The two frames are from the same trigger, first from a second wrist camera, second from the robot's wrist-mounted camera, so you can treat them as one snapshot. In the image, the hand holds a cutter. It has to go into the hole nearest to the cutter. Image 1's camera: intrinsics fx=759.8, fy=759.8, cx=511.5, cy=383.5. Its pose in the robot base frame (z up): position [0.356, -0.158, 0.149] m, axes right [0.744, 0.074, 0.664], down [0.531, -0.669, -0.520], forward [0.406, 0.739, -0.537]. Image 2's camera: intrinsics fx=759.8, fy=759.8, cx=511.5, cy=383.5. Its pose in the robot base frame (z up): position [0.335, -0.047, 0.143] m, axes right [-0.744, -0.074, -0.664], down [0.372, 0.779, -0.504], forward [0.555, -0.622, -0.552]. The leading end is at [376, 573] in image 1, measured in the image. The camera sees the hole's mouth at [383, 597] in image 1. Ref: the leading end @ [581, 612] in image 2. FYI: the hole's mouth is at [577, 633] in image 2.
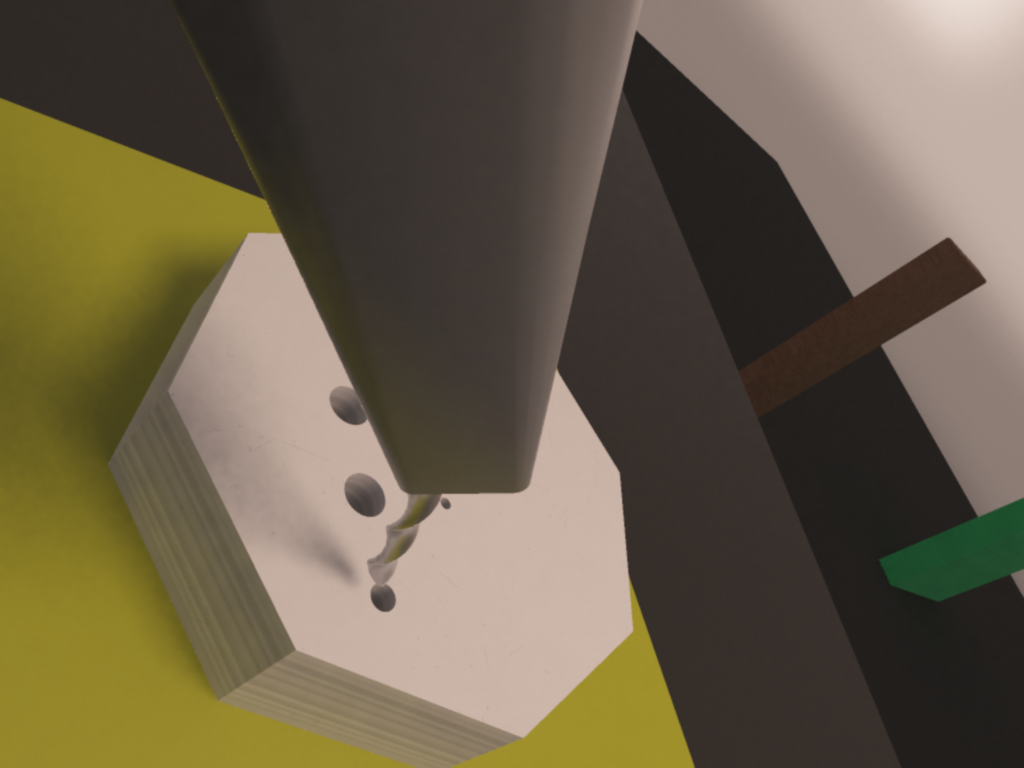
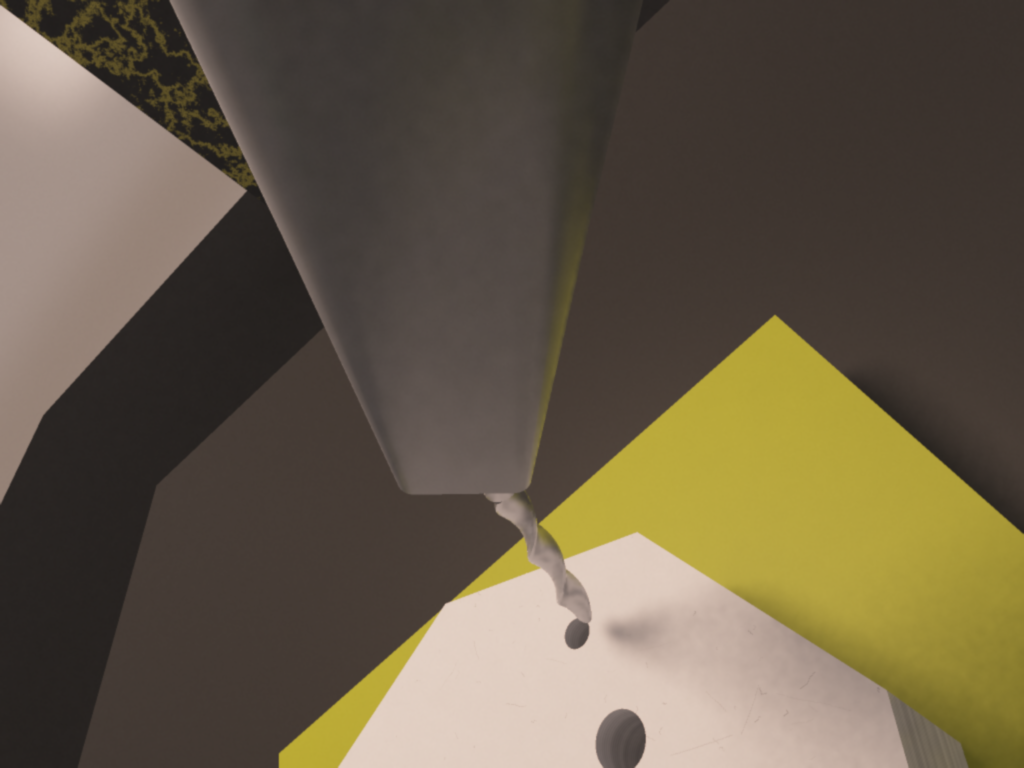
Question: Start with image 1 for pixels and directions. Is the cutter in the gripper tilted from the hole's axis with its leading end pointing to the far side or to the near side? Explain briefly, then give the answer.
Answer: Leading end at [376, 573]
20 mm back along its center line: [411, 514]
If it were straight, that would be at [456, 519]
The difference has a component of 28.8 px to the near side
At about 4.98 px/mm, that's 28.8 / 4.98 = 5.8 mm
Its rear end leans asin(5.8 / 20) = 17° that way, so its leading end points to the far side
=> Far side
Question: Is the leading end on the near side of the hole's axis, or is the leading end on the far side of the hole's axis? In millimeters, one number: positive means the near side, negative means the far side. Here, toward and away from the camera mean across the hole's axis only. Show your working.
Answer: Image 1: leading end at [376, 573], hole at [383, 597]
Image 2: leading end at [581, 612], hole at [577, 633]
Let g be the gap along the axis, d the offset away from image 1's camera, and s the offset downward in image 1
s ≈ -3.7 mm
In image 1 it looks 0.9 mm out along the axis: 0.65 g + 0.76 d + 0.02 s = 0.9
In image 2 it looks -3.0 mm across the axis (down is positive): 0.99 d - 0.1 s = -3.0
Solving: g = 5.5 mm, d = -3.4 mm
=> +3.4
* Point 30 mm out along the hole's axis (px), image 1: [504, 519]
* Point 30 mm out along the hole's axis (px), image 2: [440, 561]
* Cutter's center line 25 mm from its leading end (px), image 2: [520, 516]
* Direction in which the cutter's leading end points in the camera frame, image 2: [0.37, 0.68, 0.63]
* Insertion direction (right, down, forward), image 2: [0.66, 0.50, 0.55]
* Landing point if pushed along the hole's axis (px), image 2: [602, 624]
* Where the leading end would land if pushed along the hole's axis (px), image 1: [357, 586]
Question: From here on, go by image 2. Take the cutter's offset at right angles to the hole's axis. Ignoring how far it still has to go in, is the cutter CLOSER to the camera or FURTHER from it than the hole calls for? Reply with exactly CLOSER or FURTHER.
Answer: CLOSER
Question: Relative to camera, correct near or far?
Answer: Far
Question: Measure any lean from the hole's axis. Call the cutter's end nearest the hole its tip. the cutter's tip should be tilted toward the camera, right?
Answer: yes
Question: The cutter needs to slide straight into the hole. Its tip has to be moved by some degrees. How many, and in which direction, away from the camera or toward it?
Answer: 13 degrees, toward the camera.
